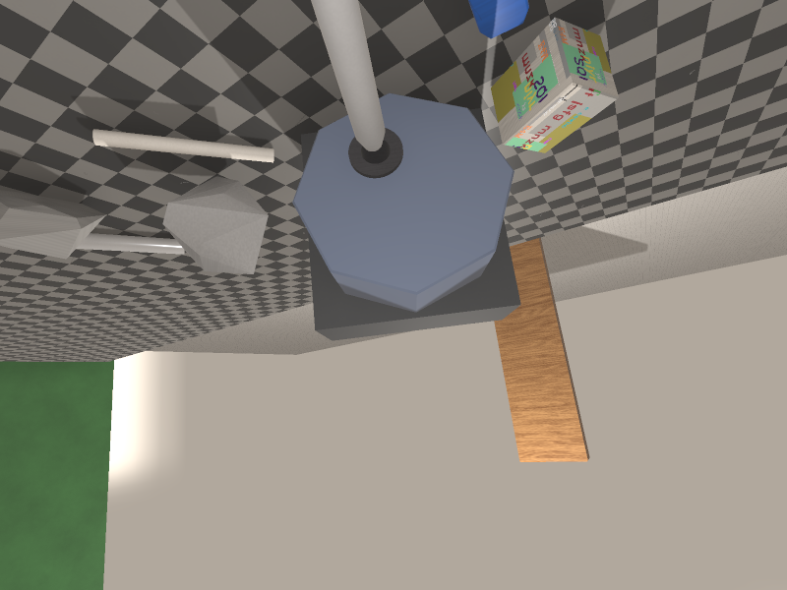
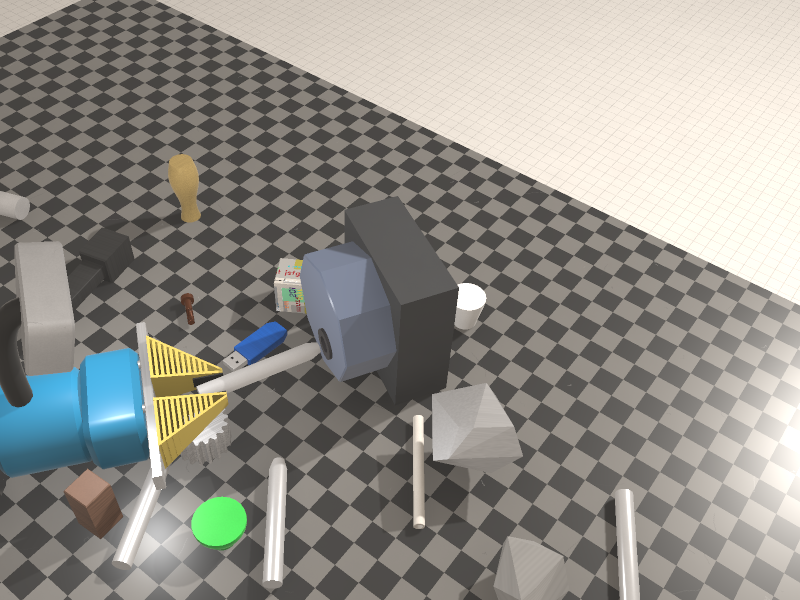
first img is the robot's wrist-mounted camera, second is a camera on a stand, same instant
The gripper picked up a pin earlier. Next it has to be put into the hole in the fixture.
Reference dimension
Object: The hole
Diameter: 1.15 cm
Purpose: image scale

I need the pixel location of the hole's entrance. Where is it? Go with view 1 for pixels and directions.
(375, 150)
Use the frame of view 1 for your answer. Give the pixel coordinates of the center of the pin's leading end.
(373, 143)
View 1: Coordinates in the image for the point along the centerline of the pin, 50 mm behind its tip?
(341, 24)
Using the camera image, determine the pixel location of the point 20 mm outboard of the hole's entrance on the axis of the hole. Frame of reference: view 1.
(370, 116)
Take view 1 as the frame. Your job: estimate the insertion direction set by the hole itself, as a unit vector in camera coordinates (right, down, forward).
[0.07, 0.23, 0.97]
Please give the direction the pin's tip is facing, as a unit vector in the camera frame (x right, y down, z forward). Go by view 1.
[0.14, 0.26, 0.95]
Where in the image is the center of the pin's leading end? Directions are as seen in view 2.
(318, 347)
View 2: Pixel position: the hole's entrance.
(323, 344)
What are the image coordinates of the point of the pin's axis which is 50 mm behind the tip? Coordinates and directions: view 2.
(246, 375)
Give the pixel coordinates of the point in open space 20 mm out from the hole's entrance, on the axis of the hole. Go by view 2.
(294, 353)
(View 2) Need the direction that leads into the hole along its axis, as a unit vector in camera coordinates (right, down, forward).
[0.91, -0.27, 0.30]
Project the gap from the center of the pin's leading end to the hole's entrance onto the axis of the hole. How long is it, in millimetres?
3.9 mm
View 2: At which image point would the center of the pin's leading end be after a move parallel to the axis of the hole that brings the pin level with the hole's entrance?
(324, 345)
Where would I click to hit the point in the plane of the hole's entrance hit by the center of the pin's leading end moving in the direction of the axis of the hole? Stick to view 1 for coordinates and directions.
(374, 149)
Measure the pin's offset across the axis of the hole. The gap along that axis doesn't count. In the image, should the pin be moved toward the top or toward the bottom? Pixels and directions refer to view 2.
Top
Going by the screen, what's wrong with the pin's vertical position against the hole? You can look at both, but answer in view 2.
It's low
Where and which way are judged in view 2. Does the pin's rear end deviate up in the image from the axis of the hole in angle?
no
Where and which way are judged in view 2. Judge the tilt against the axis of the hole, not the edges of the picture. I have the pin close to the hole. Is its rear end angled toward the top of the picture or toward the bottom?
Bottom
